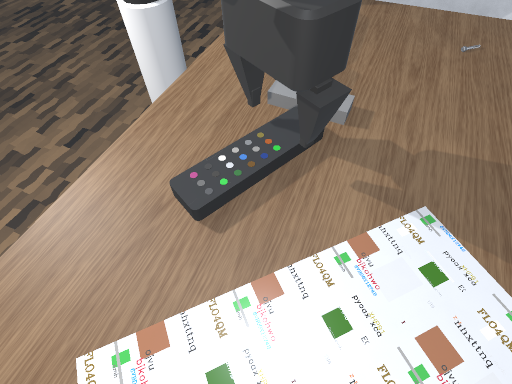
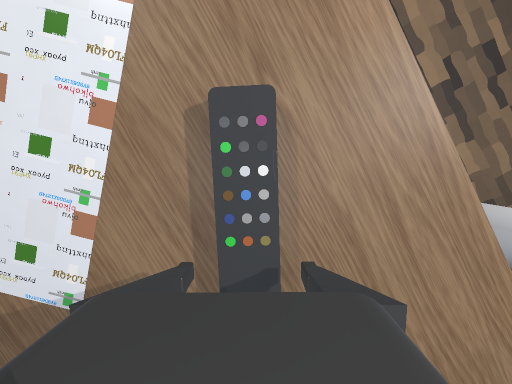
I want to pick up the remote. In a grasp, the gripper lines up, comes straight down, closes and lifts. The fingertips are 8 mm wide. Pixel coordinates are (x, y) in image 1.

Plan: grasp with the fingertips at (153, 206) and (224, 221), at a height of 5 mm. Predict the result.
It slips out as the fingers close.
